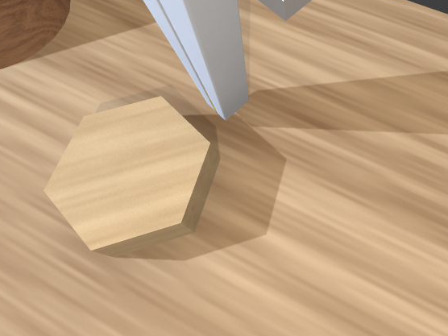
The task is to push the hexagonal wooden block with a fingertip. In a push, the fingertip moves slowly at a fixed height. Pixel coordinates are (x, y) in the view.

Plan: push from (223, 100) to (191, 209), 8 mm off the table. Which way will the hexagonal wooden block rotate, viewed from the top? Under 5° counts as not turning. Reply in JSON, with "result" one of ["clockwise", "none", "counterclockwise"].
{"result": "clockwise"}

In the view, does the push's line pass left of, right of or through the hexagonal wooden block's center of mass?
Right of it

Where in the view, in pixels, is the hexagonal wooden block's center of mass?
(138, 173)

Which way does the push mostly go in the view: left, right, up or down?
down
